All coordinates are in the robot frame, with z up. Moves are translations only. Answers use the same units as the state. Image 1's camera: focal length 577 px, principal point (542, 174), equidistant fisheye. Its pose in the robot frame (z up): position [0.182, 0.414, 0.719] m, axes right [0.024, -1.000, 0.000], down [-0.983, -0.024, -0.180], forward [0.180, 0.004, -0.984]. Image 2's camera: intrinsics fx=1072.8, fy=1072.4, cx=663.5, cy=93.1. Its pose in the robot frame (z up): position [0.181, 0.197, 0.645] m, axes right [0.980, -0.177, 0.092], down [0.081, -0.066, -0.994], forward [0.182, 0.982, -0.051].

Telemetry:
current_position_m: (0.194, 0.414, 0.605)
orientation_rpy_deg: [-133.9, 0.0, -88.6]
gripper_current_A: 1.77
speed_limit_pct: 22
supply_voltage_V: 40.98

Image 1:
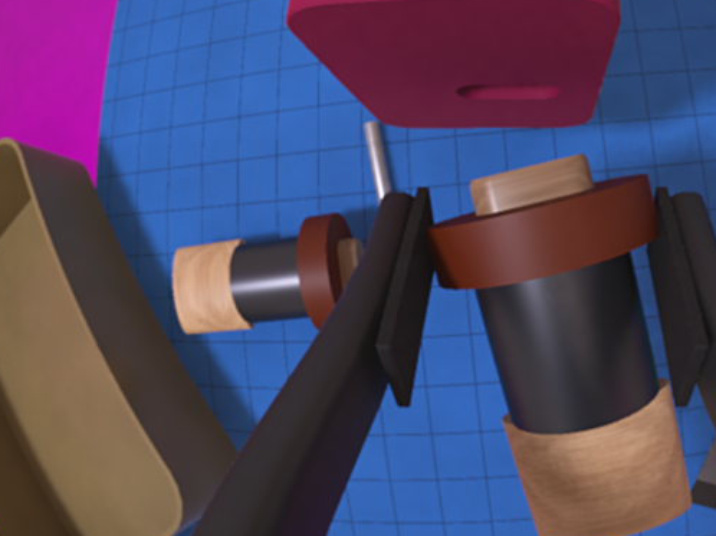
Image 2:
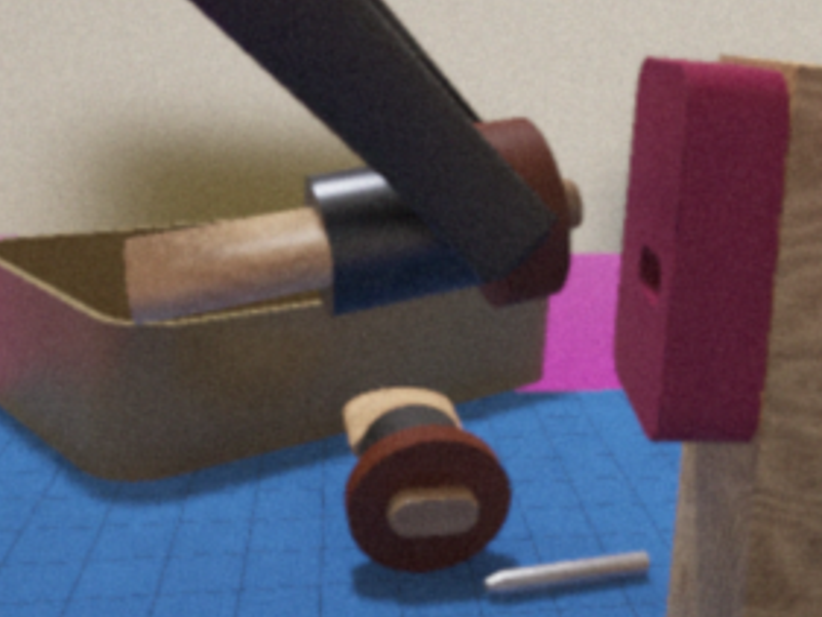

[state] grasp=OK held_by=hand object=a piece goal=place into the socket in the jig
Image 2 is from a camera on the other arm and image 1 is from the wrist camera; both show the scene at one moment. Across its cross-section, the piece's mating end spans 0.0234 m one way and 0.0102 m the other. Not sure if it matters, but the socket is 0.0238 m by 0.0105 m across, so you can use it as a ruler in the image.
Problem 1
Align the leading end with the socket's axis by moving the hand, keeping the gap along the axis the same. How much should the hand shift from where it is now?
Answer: (0.000, 0.005, -0.016)
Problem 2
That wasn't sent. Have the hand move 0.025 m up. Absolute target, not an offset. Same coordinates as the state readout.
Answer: (0.194, 0.414, 0.630)
